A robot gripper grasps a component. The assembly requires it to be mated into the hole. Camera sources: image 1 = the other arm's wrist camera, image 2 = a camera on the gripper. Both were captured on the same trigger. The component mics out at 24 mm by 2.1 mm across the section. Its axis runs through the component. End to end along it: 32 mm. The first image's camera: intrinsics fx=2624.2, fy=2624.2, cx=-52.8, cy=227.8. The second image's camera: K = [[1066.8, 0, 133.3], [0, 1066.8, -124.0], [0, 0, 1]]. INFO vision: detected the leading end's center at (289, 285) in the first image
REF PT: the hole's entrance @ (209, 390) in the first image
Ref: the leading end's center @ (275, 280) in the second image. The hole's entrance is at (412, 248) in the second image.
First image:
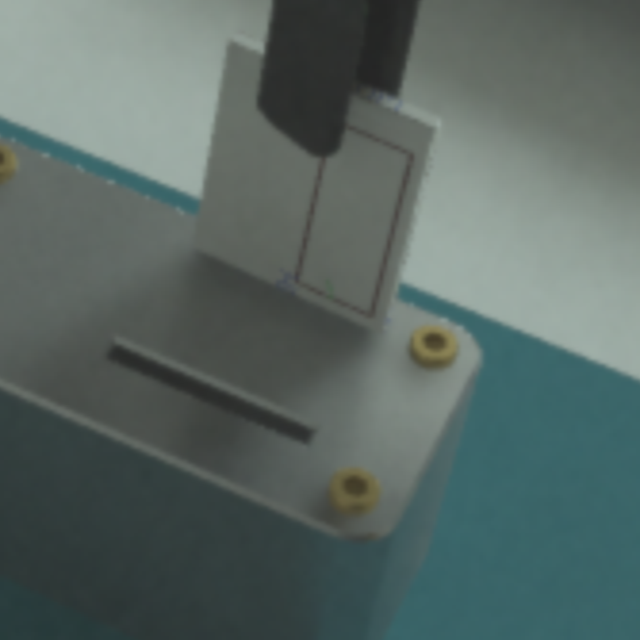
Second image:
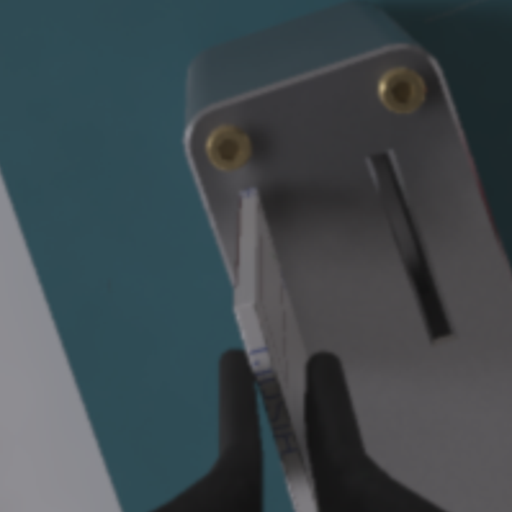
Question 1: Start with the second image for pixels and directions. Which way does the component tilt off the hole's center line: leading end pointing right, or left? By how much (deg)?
right, 3°
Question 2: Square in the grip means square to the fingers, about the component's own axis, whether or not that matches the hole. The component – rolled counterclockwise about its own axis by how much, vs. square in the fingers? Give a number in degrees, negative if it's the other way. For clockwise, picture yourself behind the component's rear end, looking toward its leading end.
17
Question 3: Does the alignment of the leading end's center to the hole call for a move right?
yes
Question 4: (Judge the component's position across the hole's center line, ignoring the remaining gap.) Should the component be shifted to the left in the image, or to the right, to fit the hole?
It should be shifted to the right.
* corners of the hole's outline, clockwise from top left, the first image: (114, 339), (314, 426), (305, 441), (105, 354)
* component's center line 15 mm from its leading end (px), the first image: (309, 192)
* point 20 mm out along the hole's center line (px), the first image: (227, 272)
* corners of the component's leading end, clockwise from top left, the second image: (239, 190), (255, 186), (311, 368), (294, 372)
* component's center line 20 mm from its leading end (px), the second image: (278, 360)
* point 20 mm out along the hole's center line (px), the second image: (449, 320)
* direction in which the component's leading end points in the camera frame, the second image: [0.12, -0.06, 0.99]
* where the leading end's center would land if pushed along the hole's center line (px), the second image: (274, 276)
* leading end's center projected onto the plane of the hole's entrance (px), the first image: (288, 290)
